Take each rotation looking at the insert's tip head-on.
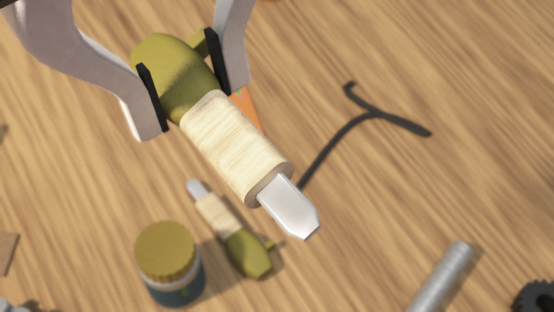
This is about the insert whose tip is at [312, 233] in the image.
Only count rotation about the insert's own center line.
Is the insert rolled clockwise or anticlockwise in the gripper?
Anticlockwise
